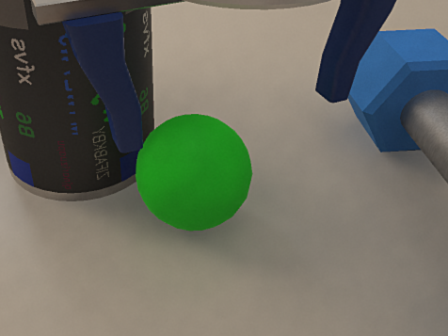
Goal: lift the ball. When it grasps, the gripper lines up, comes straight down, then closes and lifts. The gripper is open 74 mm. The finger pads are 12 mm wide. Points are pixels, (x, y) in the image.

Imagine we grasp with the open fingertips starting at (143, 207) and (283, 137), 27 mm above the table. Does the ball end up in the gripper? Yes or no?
Yes
